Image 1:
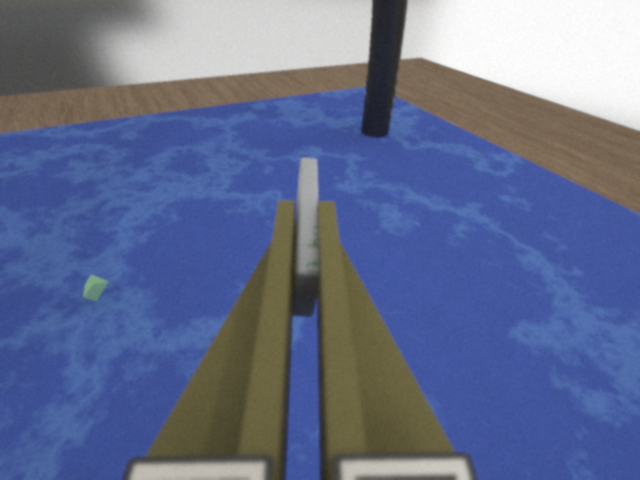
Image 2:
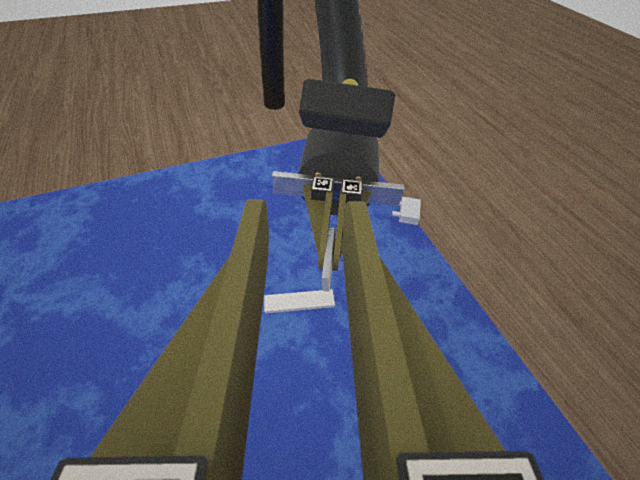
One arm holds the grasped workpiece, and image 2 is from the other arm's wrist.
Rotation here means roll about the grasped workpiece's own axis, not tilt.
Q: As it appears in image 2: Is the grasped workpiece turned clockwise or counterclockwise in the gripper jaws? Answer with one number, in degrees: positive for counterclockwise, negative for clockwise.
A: 4.5

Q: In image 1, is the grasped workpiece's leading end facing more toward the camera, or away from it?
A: Away

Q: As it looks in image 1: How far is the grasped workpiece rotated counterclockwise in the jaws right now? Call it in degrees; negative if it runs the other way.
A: -4.5
